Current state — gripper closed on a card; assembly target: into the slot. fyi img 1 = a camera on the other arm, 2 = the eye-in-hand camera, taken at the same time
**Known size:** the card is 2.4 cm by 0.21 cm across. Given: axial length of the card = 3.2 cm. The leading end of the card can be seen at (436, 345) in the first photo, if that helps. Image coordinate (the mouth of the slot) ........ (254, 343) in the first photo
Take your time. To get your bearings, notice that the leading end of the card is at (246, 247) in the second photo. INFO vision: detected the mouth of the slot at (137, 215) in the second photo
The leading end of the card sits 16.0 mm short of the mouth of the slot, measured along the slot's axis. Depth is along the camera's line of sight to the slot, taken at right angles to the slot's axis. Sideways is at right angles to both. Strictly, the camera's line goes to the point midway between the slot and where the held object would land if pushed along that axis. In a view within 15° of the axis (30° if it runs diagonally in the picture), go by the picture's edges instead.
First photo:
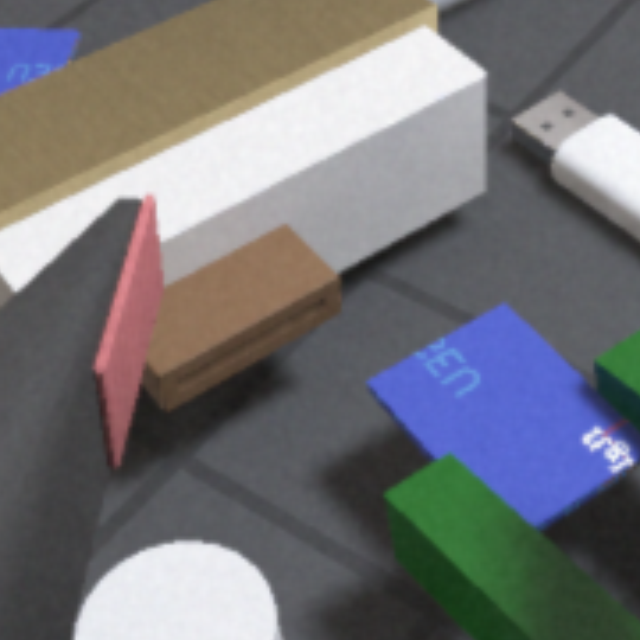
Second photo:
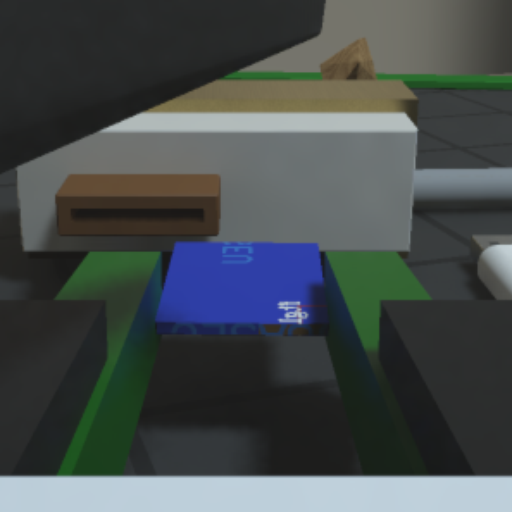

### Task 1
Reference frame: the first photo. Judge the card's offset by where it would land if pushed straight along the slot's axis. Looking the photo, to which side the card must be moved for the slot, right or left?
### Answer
Left
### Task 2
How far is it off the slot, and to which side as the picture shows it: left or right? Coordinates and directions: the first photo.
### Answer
18.1 mm to the right
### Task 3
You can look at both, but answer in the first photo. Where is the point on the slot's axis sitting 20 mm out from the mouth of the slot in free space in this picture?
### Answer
(335, 431)
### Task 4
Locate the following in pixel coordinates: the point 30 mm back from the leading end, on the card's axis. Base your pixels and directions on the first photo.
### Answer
(574, 488)
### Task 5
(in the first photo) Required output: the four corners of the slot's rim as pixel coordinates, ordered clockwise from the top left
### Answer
(177, 379), (325, 296), (326, 309), (180, 392)
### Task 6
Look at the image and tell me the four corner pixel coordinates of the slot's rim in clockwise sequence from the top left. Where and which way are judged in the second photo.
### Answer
(70, 208), (203, 208), (204, 222), (71, 222)
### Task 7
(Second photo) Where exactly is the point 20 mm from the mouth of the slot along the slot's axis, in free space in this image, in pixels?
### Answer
(124, 252)
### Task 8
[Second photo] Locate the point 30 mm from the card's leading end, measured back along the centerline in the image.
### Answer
(242, 322)
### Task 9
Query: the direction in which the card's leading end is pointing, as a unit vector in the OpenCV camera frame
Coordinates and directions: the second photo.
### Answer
[0.02, -0.38, 0.92]
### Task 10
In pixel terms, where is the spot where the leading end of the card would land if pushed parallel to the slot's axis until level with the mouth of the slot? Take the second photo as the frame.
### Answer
(246, 219)
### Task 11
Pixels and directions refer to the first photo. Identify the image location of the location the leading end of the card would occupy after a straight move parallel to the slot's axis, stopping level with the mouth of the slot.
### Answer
(370, 281)
